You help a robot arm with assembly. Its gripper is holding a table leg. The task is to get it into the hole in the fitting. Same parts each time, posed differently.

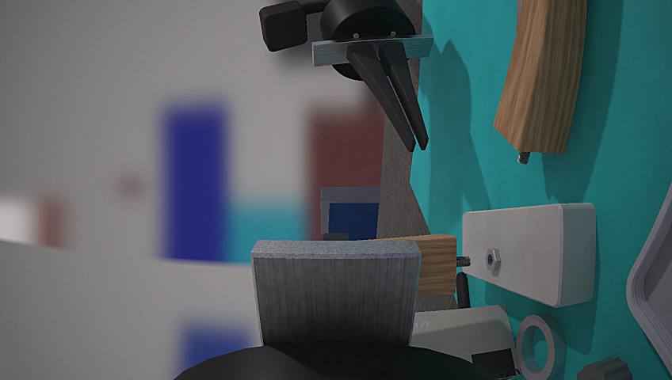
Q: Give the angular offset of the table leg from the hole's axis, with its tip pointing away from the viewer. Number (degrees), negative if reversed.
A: 0
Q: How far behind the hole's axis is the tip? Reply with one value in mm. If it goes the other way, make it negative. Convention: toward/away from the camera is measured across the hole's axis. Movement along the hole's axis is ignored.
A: 0.0
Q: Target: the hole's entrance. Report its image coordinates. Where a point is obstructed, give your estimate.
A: (490, 259)

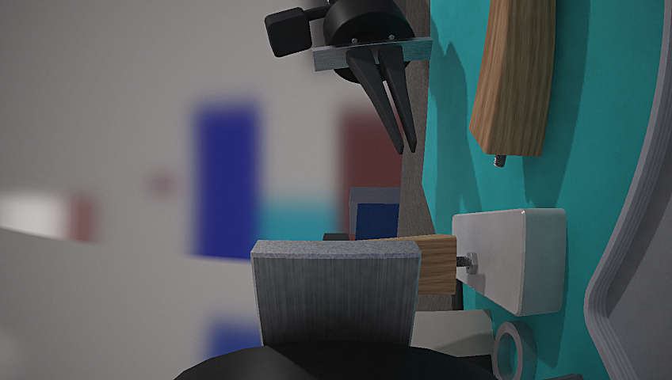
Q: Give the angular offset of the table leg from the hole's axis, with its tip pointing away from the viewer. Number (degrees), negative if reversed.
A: 5
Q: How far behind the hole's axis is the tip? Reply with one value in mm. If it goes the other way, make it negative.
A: -2.4
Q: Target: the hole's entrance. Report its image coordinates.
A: (468, 263)

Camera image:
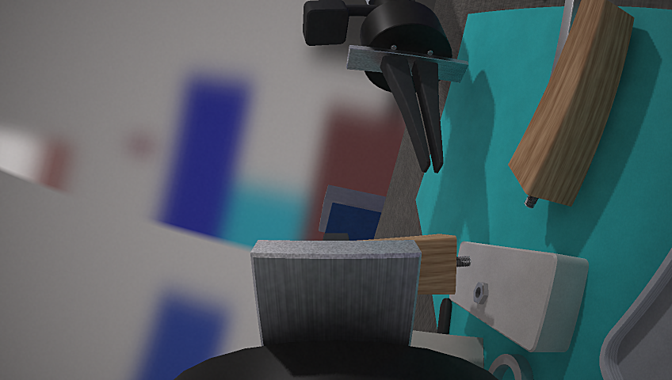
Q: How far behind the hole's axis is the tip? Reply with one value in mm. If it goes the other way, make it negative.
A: -5.2
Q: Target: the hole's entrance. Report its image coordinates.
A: (478, 292)

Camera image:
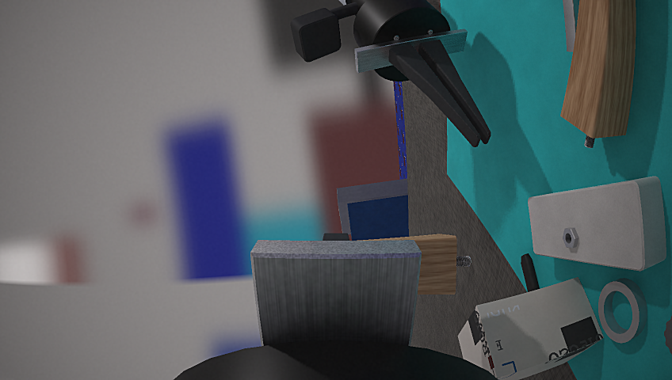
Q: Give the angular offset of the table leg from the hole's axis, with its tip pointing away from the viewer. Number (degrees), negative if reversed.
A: 4
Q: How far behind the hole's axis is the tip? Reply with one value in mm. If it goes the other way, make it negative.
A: 1.3
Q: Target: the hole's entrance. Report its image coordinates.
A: (568, 238)

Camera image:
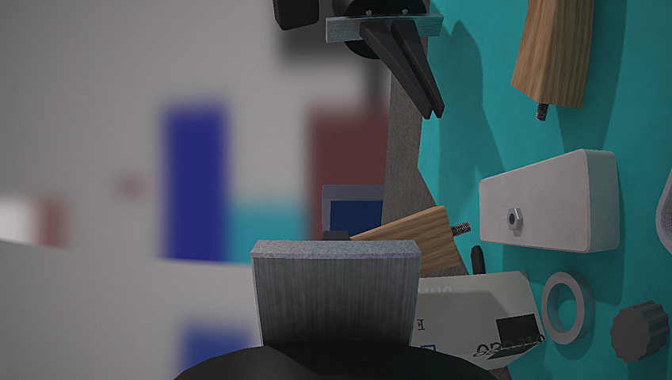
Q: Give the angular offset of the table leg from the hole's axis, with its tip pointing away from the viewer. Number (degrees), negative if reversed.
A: -6
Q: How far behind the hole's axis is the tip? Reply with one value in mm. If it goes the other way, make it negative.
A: -2.4
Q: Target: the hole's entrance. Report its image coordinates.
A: (512, 219)

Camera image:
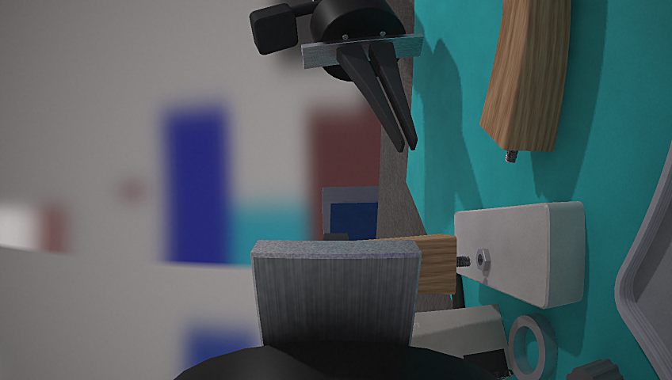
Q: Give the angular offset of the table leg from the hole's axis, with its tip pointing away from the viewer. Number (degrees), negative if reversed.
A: 1
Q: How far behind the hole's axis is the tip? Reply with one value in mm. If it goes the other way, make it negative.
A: -0.1
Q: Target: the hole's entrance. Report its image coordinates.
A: (480, 259)

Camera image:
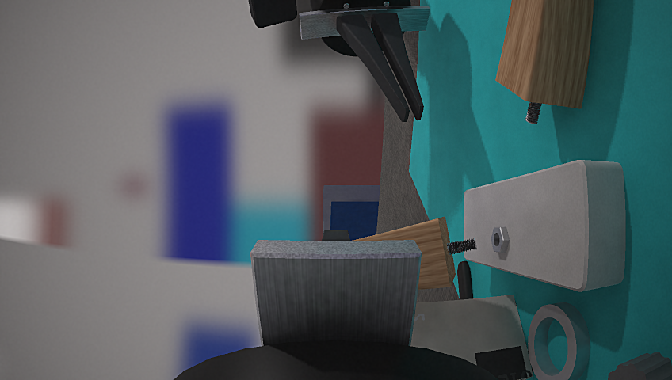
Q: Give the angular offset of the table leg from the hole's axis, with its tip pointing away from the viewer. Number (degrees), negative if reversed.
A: -25
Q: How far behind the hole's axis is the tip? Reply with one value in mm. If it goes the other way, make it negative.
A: -2.8
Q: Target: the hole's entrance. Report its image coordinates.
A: (496, 239)

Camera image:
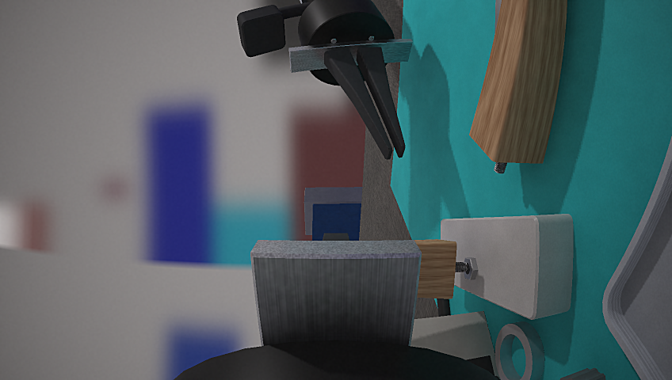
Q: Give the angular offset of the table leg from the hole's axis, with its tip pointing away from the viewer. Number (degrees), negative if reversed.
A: 2
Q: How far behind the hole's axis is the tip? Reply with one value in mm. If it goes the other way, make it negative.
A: 1.9
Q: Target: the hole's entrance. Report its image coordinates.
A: (467, 268)
